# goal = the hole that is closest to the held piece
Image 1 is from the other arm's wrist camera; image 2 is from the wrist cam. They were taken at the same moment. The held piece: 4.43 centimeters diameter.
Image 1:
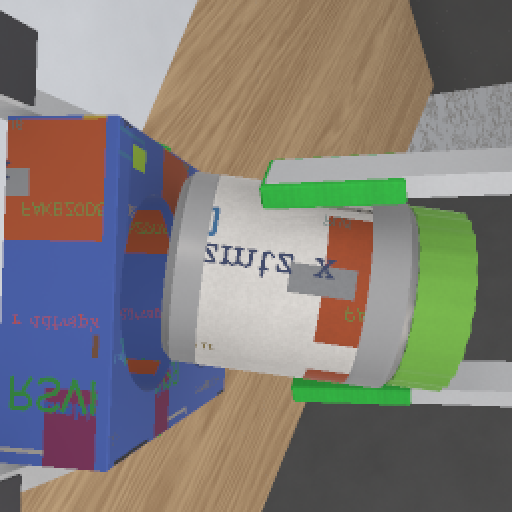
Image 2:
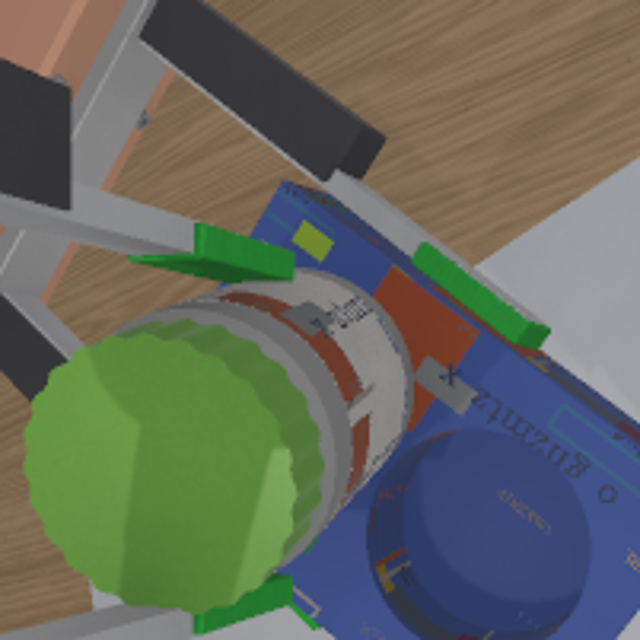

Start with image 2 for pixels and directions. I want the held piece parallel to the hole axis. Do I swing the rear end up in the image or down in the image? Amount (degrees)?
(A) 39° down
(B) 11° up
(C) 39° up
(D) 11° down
B
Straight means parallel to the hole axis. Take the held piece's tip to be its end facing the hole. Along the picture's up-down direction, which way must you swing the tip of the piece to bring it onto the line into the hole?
Downward
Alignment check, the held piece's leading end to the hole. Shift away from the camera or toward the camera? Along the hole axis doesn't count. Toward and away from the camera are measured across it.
Away
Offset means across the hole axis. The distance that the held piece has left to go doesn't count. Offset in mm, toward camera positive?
6 mm
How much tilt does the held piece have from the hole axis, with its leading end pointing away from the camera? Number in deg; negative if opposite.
4
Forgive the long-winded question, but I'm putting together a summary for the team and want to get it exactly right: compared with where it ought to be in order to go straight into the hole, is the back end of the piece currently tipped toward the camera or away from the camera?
Toward
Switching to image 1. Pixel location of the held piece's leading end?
(177, 265)
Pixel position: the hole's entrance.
(155, 292)
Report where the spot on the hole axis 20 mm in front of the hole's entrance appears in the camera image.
(239, 295)
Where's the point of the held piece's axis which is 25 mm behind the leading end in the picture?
(282, 279)
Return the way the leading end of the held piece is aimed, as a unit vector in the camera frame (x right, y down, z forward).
[-0.99, -0.13, 0.00]
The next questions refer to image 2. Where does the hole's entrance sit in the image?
(290, 398)
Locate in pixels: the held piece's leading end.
(307, 379)
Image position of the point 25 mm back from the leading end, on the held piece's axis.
(259, 411)
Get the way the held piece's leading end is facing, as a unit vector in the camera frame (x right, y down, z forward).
[0.22, -0.28, 0.93]
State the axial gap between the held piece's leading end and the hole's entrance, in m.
0.004
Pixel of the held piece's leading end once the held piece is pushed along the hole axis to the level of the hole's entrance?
(316, 378)
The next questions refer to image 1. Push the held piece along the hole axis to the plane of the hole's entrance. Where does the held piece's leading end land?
(159, 264)
